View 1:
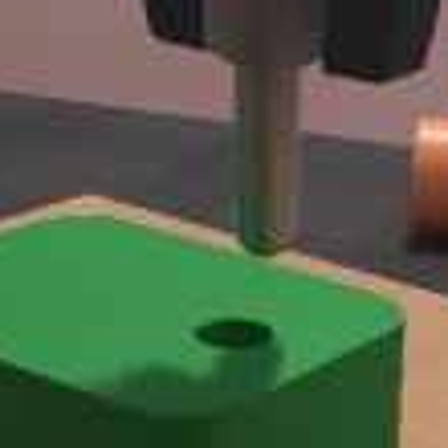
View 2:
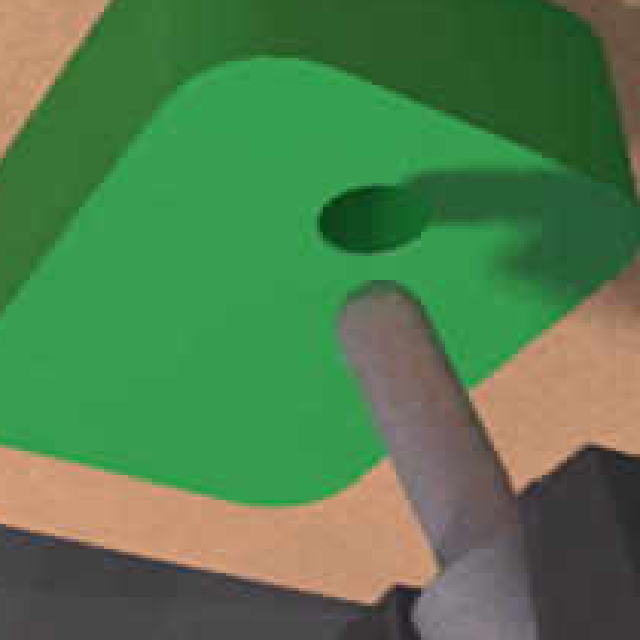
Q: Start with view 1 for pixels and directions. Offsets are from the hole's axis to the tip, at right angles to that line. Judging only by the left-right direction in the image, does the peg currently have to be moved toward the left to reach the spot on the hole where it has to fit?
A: Yes
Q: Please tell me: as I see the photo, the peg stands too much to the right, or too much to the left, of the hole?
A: Too much to the right
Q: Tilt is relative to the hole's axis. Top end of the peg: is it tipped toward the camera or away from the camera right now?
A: toward
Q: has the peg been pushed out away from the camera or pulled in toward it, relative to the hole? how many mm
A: pushed out away from the camera, 1 mm
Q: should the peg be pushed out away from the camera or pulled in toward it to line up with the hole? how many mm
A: pulled in toward the camera, 1 mm
